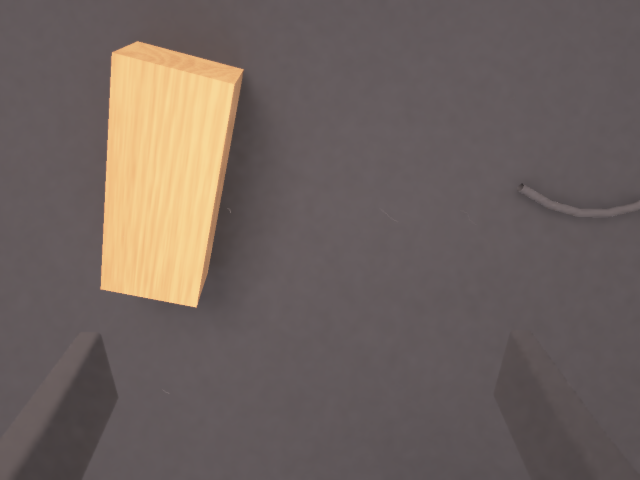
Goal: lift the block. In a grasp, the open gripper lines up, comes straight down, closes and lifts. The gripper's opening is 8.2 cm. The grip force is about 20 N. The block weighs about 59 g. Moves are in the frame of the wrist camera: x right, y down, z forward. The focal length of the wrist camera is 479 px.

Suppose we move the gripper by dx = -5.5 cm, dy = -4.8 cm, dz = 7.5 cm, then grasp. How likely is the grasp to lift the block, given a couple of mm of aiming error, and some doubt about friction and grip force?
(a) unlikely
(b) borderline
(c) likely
b
